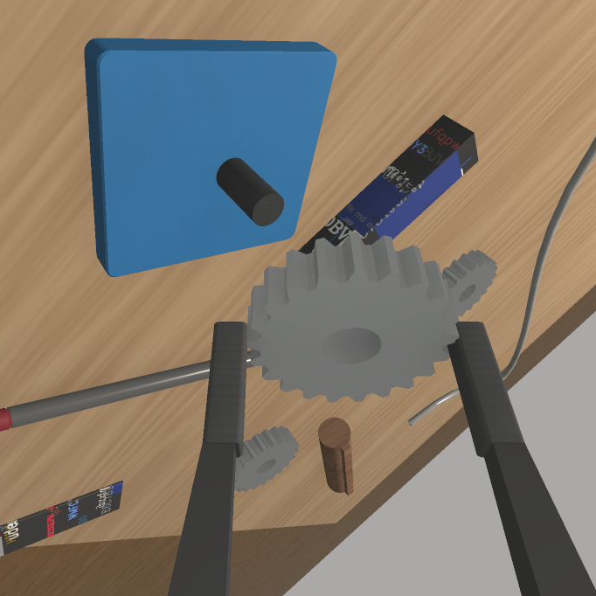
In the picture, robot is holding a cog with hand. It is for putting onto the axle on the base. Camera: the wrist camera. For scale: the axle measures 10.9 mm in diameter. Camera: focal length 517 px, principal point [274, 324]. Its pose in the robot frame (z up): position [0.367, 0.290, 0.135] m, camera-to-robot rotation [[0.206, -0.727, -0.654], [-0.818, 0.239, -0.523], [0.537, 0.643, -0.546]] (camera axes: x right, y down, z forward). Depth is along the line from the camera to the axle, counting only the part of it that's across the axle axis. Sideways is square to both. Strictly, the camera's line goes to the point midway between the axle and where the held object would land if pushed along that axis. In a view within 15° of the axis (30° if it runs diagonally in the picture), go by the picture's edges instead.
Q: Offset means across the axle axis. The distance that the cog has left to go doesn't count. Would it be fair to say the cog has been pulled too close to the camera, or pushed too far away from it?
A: pushed
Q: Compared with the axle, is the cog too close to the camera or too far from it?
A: Too far
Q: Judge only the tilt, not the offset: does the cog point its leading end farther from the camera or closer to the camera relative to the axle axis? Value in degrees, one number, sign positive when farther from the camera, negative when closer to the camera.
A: 19.5
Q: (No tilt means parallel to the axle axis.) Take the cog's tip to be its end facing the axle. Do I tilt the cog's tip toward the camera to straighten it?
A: Yes.
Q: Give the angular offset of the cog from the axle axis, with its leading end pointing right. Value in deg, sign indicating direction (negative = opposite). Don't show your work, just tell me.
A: 26.5
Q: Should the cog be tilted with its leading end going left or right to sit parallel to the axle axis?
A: Left
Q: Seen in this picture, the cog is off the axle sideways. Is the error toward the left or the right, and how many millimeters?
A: Toward the left, 4.0 mm
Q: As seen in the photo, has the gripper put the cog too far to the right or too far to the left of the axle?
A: It has put it too far to the left.
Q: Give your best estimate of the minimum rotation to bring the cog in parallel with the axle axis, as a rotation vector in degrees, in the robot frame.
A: [32, 8, 0]
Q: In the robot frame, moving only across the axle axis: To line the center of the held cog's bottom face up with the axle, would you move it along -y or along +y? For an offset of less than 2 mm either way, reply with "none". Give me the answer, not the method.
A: none
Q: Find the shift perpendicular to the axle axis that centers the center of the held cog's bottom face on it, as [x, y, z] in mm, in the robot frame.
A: [4.7, -0.7, 0.0]
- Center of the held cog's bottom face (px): [347, 310]
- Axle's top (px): [268, 210]
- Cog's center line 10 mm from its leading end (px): [350, 341]
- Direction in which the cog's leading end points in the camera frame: [0.00, -0.76, 0.65]
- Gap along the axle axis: 40.3 mm
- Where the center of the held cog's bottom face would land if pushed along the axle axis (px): [263, 224]
